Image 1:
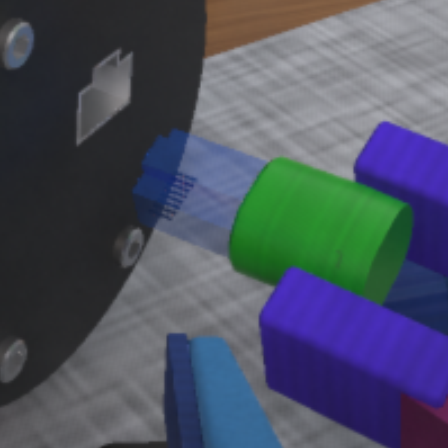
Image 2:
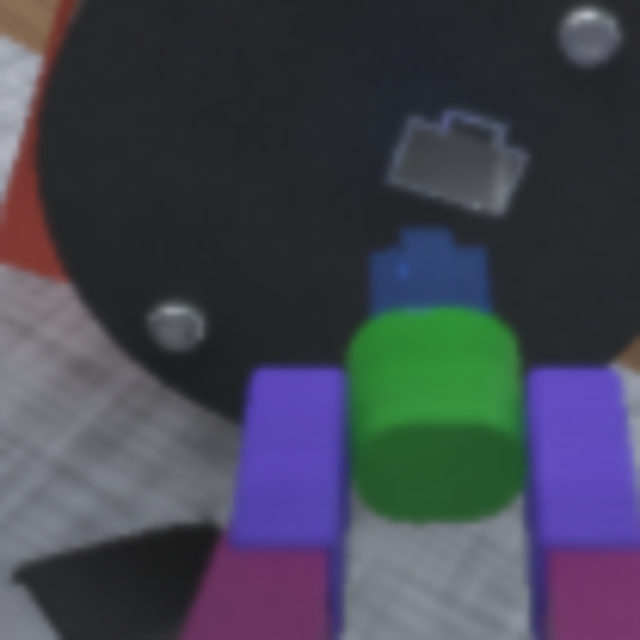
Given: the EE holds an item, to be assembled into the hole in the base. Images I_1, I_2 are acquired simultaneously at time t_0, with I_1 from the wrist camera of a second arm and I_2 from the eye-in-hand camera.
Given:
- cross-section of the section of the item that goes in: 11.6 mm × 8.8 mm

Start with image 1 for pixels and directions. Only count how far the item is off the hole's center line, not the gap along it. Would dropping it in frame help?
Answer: No
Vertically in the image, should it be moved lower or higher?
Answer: Higher
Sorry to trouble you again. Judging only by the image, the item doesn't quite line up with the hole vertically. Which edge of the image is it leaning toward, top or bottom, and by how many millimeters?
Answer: Bottom, 7.0 mm
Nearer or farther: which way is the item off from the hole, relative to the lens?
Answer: Farther
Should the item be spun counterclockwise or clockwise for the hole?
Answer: Clockwise
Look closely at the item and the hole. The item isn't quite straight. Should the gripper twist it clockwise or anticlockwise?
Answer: clockwise
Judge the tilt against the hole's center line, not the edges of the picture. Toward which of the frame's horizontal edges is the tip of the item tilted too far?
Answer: Toward the bottom edge
